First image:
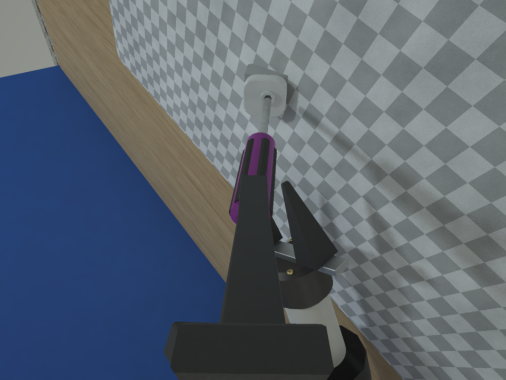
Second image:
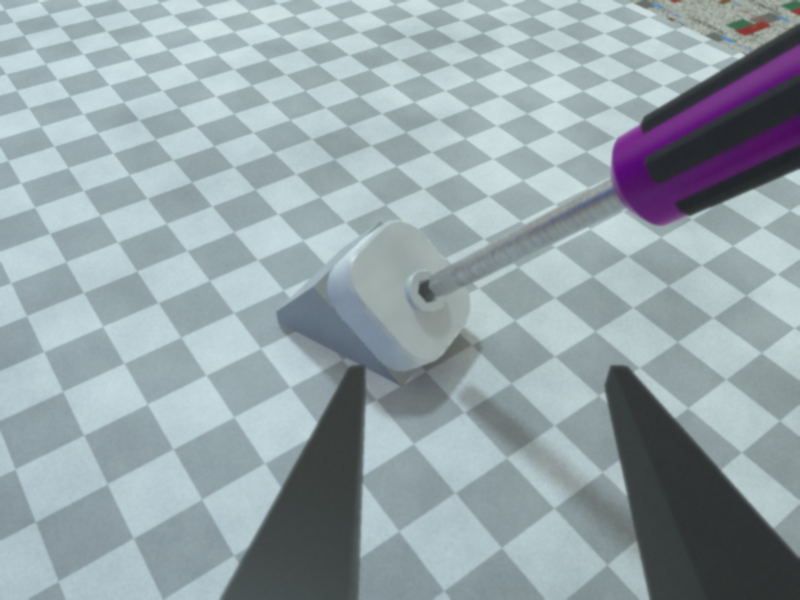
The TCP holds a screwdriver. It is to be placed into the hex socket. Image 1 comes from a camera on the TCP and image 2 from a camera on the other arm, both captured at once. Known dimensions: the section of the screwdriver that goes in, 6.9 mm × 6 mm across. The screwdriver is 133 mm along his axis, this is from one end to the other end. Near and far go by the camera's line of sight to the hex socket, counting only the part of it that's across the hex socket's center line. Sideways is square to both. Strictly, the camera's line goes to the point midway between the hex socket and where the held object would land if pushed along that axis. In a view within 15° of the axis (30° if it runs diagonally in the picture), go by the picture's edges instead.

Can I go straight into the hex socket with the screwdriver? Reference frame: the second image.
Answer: Yes. It's lined up and straight, so guide it straight in.
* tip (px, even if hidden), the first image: (267, 101)
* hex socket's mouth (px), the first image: (267, 98)
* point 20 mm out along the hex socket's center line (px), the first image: (266, 109)
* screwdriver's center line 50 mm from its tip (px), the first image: (262, 131)
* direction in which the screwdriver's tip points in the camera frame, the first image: [0.10, -0.67, 0.74]
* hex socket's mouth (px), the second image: (428, 290)
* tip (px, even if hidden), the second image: (437, 286)
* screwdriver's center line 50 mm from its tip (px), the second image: (577, 214)
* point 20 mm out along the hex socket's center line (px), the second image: (474, 266)
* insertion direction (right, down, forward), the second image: [-0.55, 0.29, 0.78]
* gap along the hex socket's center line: 4 mm
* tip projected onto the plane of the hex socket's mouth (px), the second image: (428, 291)
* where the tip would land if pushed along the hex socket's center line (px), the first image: (267, 98)
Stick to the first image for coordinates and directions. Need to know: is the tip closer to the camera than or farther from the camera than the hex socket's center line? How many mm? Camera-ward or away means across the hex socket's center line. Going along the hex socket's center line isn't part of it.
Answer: 0 mm
